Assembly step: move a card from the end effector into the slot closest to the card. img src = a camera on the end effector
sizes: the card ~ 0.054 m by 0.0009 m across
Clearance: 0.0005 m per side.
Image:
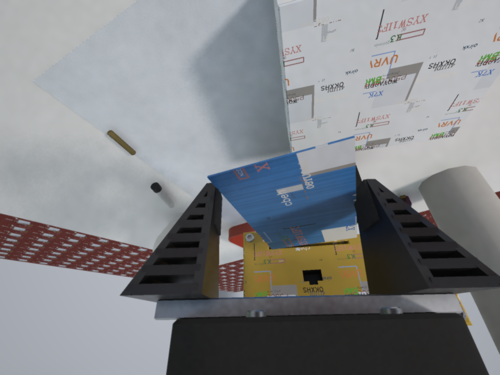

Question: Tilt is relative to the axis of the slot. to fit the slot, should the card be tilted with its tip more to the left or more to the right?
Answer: left
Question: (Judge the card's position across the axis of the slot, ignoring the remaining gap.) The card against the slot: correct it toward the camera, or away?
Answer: away
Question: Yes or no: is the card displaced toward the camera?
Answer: Yes
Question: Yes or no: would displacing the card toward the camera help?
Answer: No
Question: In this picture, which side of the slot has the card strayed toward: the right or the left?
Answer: It has strayed toward the right.
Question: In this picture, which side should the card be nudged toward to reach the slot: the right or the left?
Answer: It should be nudged toward the left.
